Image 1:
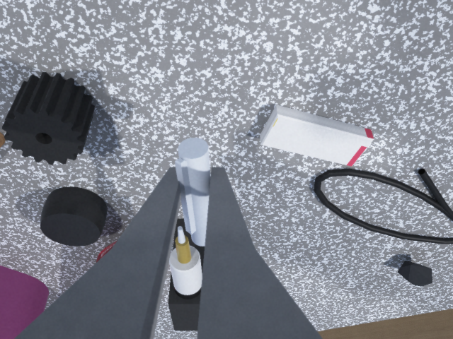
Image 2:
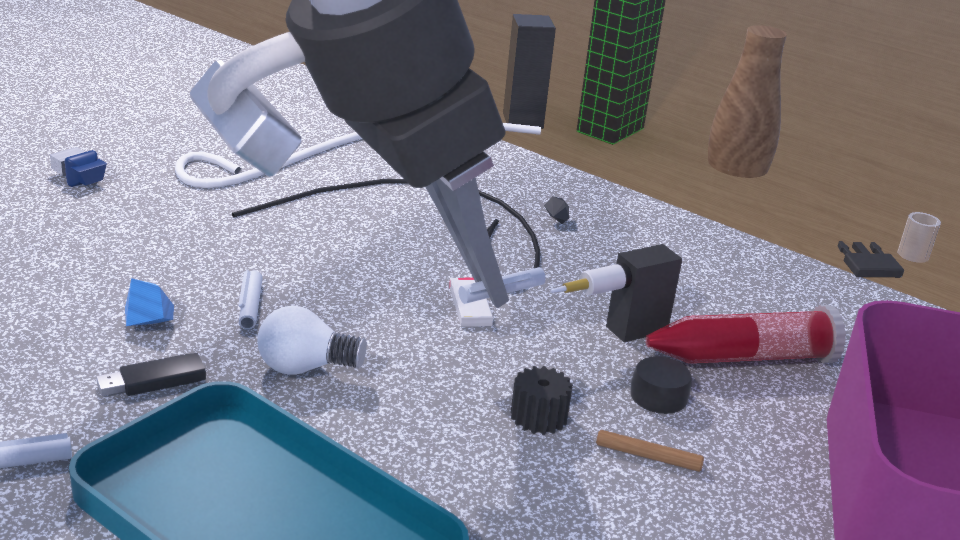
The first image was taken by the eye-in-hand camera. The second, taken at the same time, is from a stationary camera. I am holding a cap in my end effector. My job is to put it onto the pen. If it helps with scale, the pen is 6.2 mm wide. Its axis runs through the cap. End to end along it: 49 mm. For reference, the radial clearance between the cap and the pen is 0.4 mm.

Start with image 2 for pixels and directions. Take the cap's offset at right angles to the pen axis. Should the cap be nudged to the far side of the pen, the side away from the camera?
No
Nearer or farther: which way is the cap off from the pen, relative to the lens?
Farther
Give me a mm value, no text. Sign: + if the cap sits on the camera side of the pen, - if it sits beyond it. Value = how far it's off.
-5.2
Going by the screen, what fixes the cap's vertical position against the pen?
Bring it lower
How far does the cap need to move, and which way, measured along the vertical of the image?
9.4 mm toward the bottom
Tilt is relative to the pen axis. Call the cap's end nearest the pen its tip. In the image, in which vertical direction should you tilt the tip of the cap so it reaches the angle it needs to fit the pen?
Down
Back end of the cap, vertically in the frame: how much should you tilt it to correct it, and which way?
2°, up
